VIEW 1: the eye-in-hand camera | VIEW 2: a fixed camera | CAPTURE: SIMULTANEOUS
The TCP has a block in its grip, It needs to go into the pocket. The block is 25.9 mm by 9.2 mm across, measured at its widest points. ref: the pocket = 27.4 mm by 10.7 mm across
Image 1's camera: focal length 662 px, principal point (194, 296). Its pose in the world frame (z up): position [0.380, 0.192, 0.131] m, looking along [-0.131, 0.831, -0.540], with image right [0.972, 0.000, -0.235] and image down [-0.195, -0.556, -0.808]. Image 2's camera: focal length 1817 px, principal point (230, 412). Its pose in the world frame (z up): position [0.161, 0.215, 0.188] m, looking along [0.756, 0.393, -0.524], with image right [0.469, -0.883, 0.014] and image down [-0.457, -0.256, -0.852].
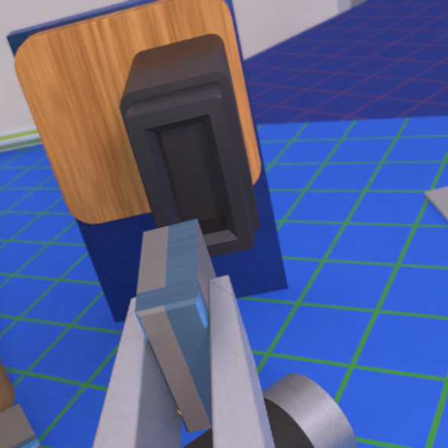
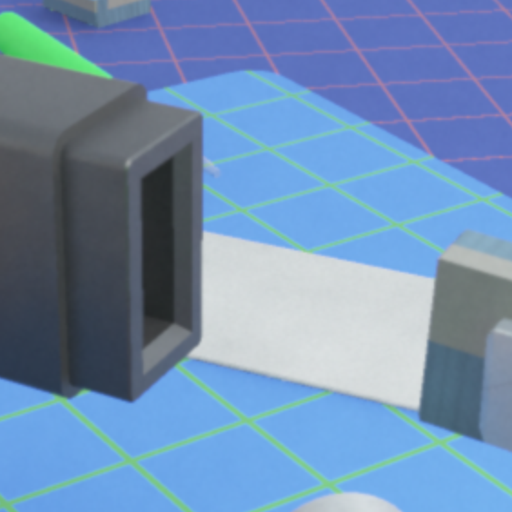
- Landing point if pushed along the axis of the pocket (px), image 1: (192, 185)
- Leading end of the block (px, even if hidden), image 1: (192, 285)

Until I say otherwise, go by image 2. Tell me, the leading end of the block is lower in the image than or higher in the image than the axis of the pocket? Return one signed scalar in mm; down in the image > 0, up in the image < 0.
-0.4
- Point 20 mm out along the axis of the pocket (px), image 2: (291, 291)

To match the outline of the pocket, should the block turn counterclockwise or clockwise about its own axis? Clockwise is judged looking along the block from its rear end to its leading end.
Clockwise
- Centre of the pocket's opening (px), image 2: (167, 259)

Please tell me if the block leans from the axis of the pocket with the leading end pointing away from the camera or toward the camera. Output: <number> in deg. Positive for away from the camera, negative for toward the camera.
-1
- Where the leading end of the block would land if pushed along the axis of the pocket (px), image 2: (167, 256)

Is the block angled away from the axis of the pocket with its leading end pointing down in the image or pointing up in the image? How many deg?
Up, 3°

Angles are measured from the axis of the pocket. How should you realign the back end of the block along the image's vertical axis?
Tilt it up
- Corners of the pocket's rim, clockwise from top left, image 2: (148, 185), (185, 158), (185, 326), (149, 357)
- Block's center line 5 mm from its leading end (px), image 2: (473, 336)
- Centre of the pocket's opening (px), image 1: (193, 187)
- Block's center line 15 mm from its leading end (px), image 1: (192, 341)
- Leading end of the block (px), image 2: (439, 325)

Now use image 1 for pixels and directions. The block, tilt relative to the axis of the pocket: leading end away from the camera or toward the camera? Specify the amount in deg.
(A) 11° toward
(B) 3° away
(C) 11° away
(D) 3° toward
D

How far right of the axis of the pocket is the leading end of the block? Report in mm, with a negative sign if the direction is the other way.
-0.1
